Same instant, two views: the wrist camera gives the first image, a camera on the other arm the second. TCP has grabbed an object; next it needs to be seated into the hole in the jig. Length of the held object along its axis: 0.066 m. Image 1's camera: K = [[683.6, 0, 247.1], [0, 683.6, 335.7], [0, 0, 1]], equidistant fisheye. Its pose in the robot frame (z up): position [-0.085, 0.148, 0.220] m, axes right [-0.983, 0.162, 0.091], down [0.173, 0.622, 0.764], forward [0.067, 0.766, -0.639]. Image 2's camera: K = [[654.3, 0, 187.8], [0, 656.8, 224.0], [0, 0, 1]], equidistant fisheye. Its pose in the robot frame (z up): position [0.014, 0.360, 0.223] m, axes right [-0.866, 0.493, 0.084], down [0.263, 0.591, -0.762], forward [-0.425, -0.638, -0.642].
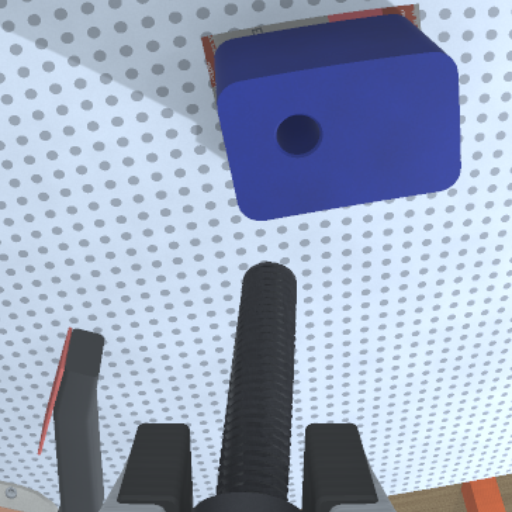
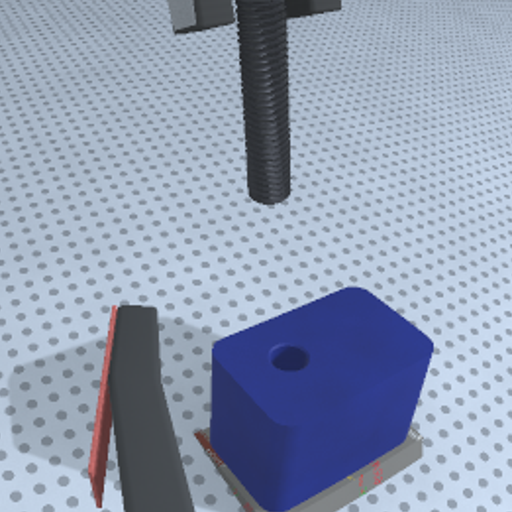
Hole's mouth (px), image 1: [298, 135]
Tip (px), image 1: [269, 281]
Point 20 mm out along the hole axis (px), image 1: [307, 164]
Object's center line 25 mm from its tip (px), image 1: [262, 369]
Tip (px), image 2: [269, 192]
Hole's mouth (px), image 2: [288, 356]
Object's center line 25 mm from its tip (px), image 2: [266, 111]
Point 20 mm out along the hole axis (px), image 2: [294, 311]
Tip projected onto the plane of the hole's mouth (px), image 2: [256, 376]
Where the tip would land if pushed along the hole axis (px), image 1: [249, 150]
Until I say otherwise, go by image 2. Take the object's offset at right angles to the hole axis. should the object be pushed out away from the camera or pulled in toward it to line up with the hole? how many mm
pushed out away from the camera, 11.0 mm
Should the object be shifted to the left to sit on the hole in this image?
No
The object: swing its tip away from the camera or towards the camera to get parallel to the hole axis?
Towards
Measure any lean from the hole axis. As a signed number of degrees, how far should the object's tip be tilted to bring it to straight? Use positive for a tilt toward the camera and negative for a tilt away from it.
+9.0°
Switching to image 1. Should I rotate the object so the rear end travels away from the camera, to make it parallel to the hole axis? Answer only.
No
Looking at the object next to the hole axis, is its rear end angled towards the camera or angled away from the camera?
Away
